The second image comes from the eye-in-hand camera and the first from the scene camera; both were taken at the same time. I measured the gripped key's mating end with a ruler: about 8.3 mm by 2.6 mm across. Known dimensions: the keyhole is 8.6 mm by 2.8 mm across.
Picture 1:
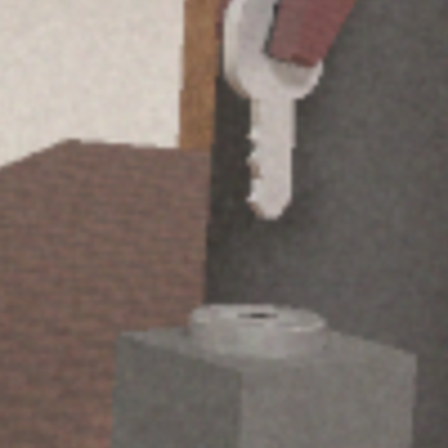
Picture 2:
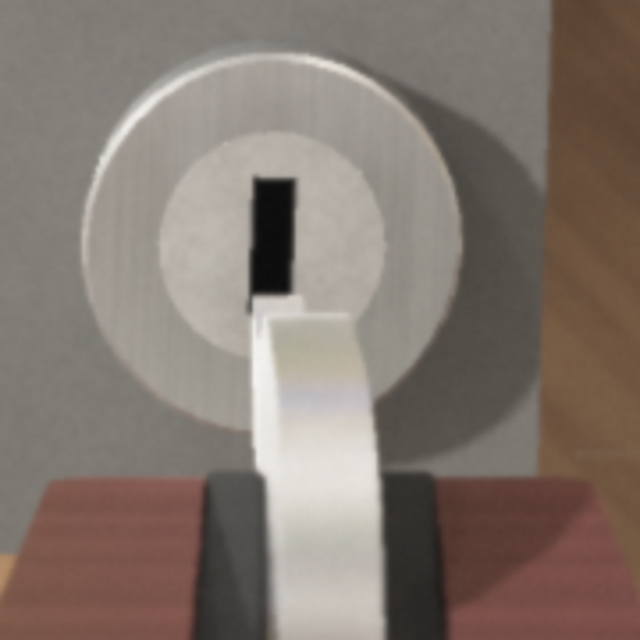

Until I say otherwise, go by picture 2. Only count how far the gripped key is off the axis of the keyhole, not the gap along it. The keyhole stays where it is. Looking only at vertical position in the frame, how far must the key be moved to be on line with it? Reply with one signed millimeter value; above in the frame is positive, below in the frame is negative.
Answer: +0.8 mm
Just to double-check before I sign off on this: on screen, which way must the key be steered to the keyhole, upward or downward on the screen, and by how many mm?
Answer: Upward, 0.8 mm
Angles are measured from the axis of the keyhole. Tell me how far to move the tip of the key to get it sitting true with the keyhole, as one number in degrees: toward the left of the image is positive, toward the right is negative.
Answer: -2°
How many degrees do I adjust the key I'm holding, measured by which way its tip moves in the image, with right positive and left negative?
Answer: 2°
